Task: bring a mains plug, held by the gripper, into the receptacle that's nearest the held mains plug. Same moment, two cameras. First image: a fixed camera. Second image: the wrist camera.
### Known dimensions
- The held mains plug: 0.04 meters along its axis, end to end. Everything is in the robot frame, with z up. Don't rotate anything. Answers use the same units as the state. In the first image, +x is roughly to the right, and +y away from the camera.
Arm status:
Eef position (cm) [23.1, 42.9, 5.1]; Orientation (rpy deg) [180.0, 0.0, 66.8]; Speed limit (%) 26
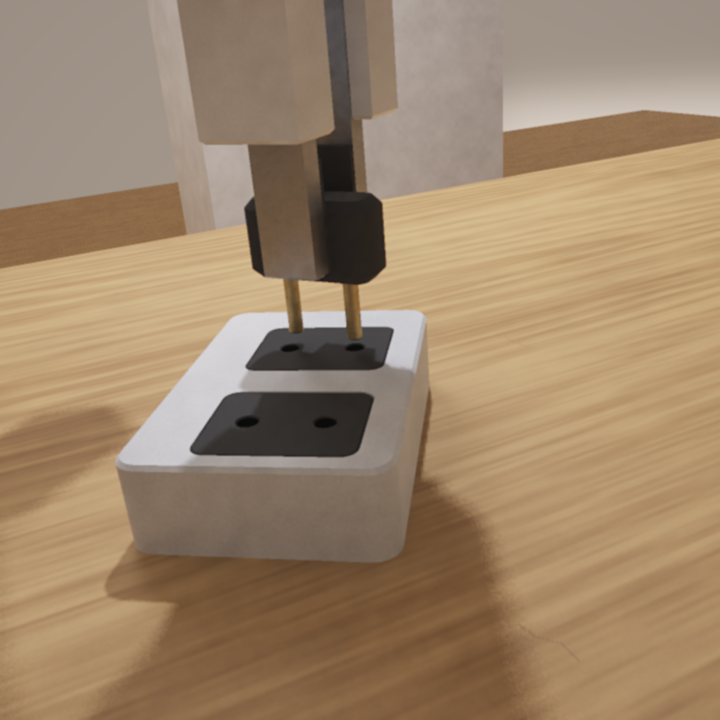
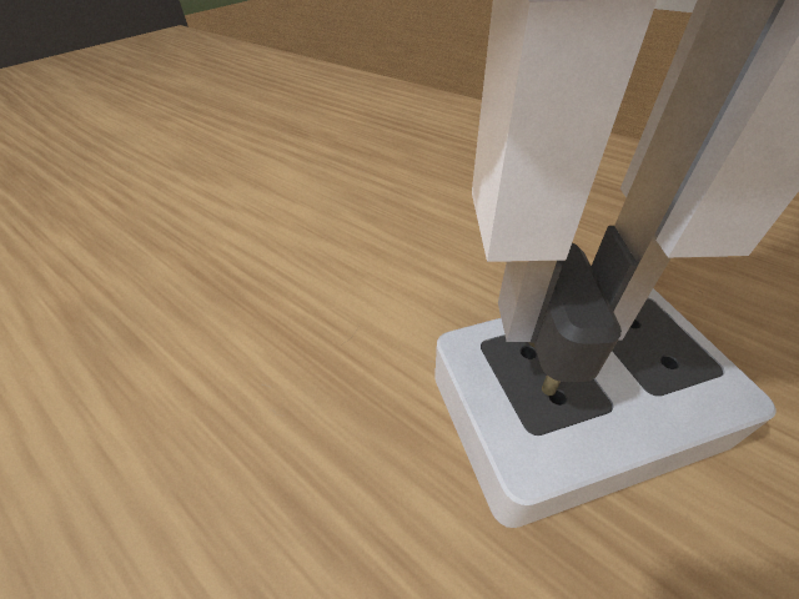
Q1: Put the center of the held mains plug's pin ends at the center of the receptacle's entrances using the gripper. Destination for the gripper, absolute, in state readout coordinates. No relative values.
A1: [23.0, 42.8, 4.7]
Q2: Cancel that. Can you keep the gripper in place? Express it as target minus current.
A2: [0.0, 0.0, 0.0]
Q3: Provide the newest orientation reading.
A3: [180.0, 0.0, 66.8]
